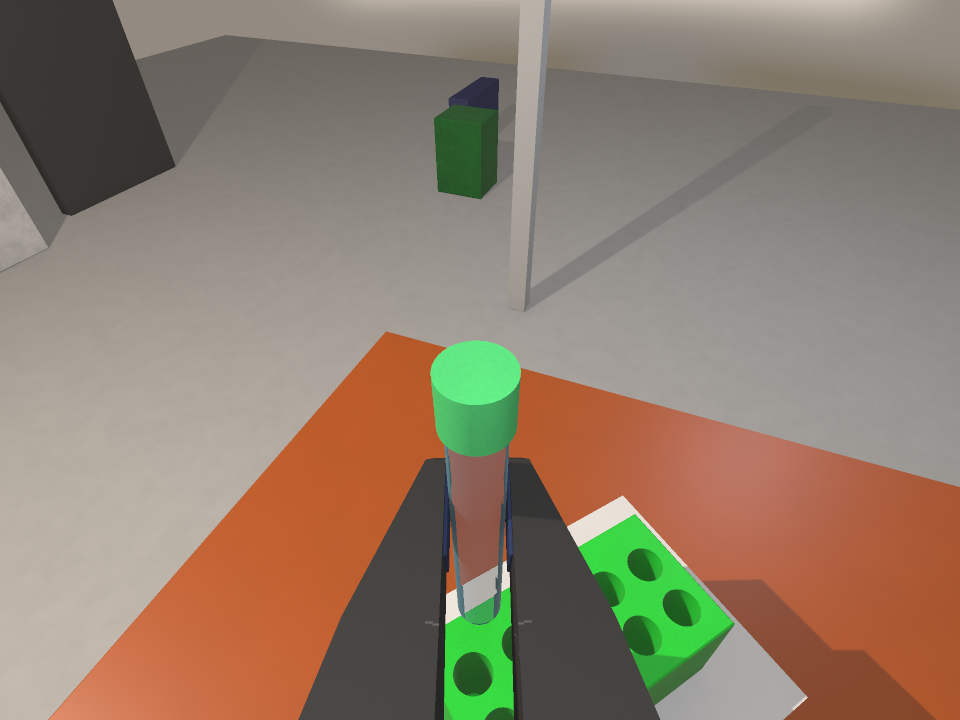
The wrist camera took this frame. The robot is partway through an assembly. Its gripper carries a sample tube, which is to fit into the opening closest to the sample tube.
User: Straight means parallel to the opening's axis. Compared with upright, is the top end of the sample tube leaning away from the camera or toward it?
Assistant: toward

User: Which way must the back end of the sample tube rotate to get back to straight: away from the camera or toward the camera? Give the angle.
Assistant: Away from the camera, 2.8°

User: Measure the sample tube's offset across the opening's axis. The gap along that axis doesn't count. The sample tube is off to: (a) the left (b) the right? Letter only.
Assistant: b

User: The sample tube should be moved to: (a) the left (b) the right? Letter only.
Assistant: a

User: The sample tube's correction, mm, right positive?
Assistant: -2 mm

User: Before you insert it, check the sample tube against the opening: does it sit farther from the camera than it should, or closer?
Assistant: Farther
